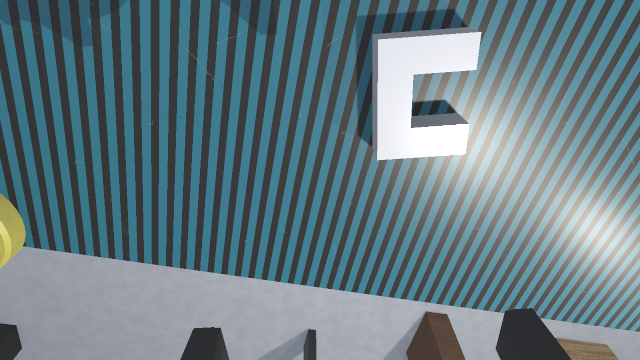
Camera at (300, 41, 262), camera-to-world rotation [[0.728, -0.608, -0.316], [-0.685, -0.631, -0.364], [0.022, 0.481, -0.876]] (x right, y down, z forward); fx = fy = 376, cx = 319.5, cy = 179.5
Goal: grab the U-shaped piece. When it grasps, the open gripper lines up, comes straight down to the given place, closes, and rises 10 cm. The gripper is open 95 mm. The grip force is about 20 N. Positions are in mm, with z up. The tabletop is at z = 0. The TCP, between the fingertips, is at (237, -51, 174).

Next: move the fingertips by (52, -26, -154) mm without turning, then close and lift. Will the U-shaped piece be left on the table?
No

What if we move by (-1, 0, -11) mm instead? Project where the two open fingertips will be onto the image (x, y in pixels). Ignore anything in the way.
(231, 320) and (484, 305)

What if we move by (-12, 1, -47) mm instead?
(227, 270) and (430, 257)

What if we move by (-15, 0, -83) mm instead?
(238, 228) and (410, 218)

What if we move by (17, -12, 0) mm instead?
(286, 339) and (562, 322)

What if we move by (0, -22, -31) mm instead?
(278, 308) and (493, 295)
